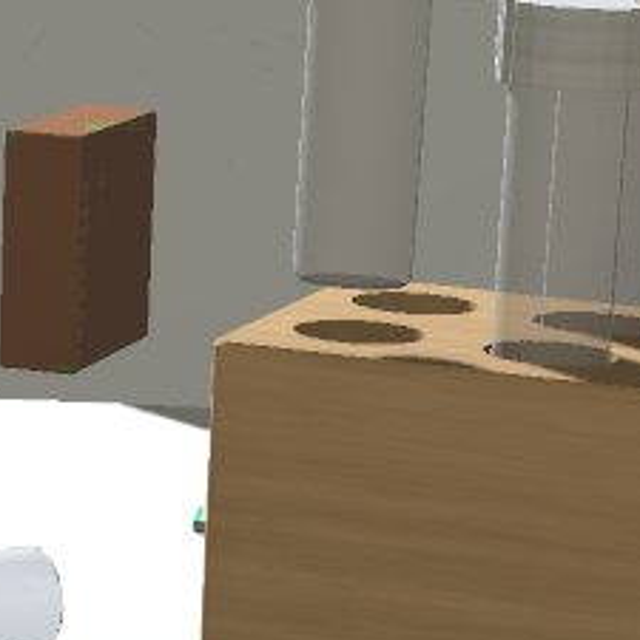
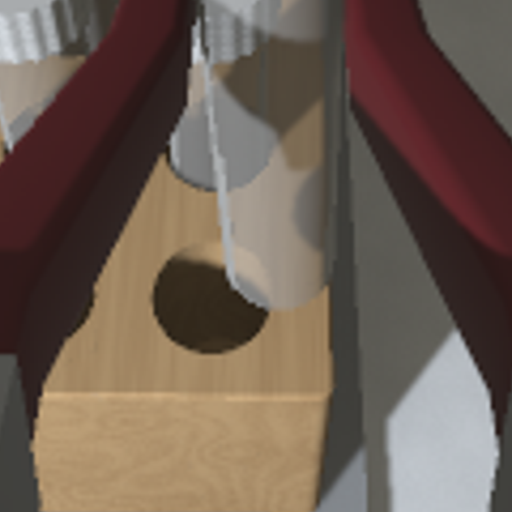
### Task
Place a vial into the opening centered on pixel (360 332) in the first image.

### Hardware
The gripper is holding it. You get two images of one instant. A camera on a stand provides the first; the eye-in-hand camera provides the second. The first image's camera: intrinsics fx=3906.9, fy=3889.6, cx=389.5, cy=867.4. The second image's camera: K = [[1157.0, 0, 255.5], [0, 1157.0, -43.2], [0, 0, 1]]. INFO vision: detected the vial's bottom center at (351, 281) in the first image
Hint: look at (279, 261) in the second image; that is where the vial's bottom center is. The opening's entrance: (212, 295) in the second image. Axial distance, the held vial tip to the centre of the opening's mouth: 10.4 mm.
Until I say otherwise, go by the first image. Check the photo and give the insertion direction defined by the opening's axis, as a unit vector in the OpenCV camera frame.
[-0.06, 0.95, 0.31]

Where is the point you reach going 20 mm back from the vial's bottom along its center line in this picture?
(360, 158)

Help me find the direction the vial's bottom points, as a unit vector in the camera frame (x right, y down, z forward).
[-0.07, 0.96, 0.28]

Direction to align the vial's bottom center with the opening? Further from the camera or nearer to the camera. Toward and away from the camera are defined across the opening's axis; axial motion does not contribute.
further

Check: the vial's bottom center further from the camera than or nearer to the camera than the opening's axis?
nearer

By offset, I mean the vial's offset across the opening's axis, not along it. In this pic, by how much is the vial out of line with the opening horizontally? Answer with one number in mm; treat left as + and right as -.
+1.8 mm

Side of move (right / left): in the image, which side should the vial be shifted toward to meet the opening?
Right

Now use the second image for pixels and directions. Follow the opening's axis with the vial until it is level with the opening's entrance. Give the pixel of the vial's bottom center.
(278, 286)

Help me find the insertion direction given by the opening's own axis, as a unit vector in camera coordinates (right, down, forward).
[0.00, 0.66, 0.75]

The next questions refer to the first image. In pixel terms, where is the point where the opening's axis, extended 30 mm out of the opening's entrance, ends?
(370, 151)

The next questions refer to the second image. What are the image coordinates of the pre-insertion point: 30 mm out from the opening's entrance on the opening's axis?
(206, 215)

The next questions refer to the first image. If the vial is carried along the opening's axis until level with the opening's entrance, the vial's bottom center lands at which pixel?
(348, 344)

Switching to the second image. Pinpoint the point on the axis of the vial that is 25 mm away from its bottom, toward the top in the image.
(276, 189)
